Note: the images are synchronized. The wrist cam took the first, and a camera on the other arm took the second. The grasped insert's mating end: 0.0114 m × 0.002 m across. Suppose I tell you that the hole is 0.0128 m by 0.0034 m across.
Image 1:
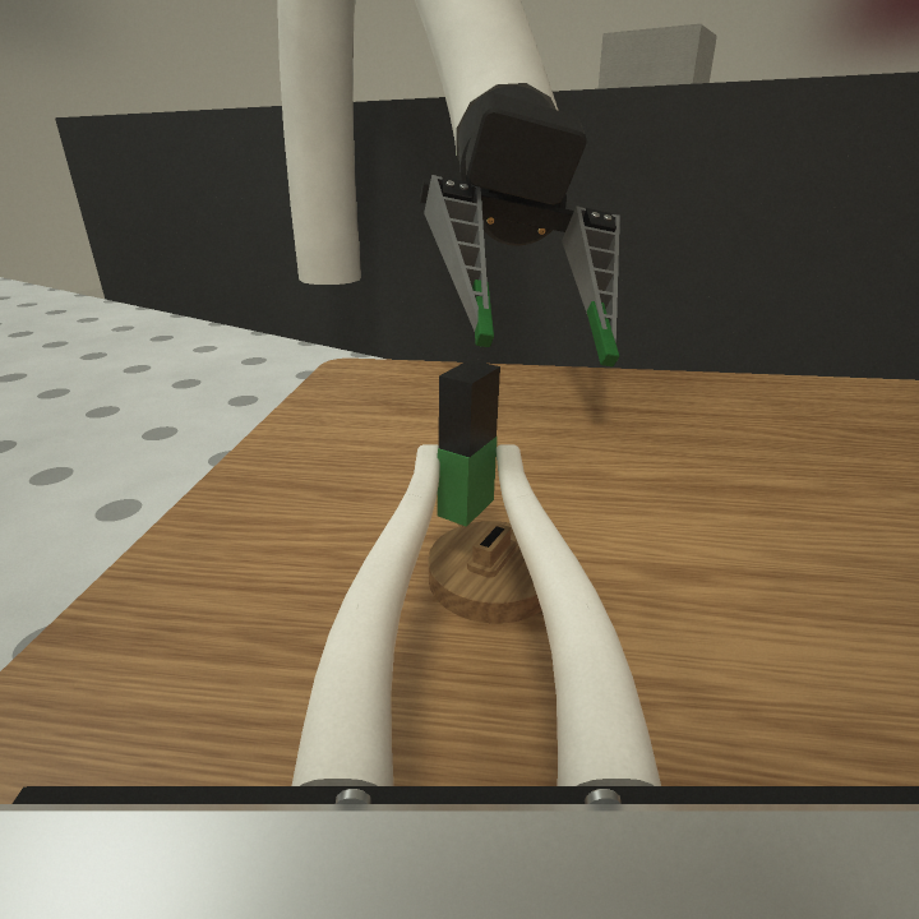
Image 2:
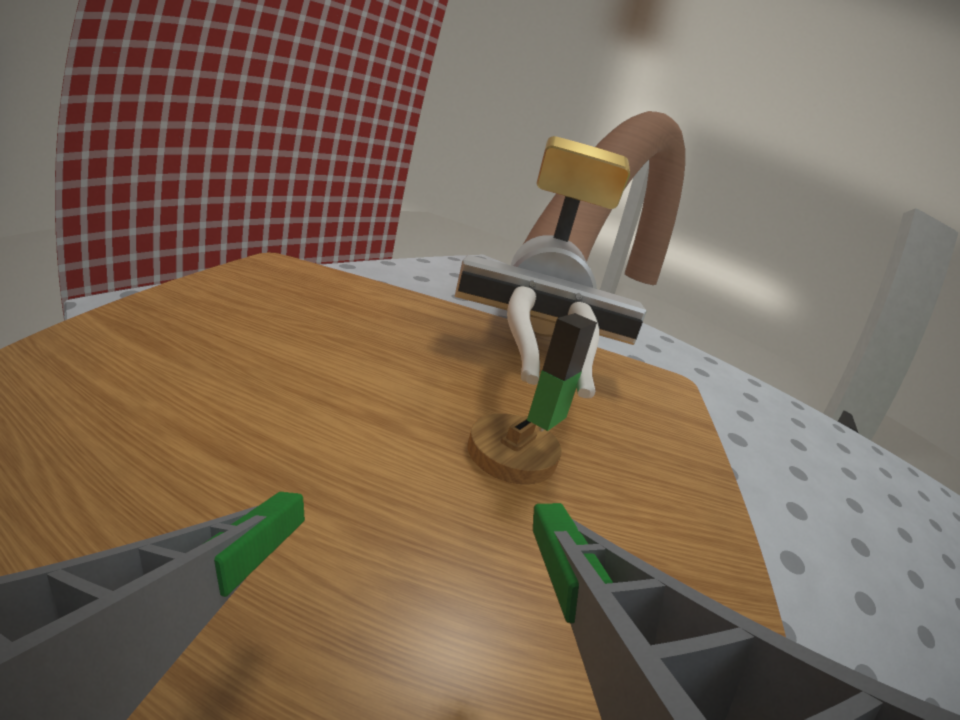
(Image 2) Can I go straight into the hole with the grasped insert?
Not yet. Shift the grasped insert 10 mm left and 3 mm away from the camera. Then push it straight in.
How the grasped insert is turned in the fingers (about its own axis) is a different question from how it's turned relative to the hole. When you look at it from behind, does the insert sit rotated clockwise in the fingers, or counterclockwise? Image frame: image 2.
clockwise
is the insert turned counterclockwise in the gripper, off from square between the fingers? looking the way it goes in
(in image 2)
no
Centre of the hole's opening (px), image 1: (492, 536)
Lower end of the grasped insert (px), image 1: (465, 522)
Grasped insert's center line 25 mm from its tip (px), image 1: (467, 459)
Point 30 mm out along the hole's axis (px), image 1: (494, 460)
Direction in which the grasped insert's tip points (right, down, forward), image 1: [-0.02, 0.88, 0.47]
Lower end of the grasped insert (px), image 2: (543, 428)
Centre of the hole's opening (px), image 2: (523, 424)
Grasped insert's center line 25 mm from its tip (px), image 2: (558, 383)
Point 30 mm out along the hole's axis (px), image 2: (541, 370)
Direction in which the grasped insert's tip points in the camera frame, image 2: [-0.20, 0.89, 0.40]
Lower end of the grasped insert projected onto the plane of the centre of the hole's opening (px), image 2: (541, 433)
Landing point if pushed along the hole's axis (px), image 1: (465, 528)
